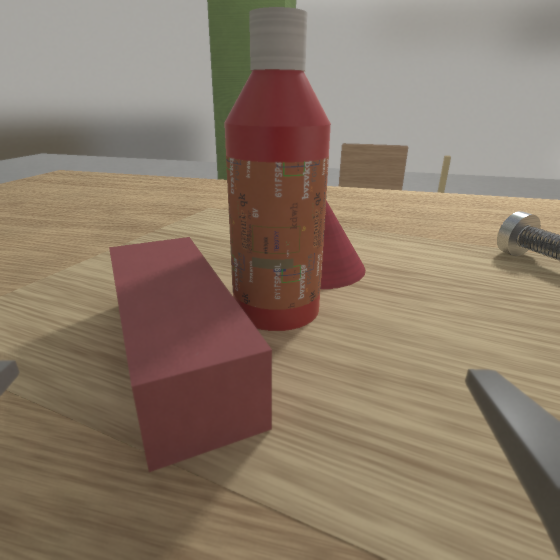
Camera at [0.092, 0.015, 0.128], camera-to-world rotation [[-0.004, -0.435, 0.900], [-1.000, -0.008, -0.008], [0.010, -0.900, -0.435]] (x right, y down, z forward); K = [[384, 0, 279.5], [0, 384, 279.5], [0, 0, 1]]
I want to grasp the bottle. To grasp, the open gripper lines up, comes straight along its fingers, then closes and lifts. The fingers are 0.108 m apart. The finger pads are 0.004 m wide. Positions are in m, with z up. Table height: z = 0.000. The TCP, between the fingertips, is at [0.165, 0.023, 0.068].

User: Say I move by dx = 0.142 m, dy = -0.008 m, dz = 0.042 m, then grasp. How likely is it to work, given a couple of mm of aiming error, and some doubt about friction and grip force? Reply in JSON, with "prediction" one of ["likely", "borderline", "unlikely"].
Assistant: {"prediction": "likely"}

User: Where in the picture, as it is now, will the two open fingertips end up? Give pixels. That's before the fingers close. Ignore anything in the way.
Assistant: [173, 130] and [378, 133]

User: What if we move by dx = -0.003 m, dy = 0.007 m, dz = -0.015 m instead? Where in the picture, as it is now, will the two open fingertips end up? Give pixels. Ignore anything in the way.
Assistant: [1, 421] and [432, 430]
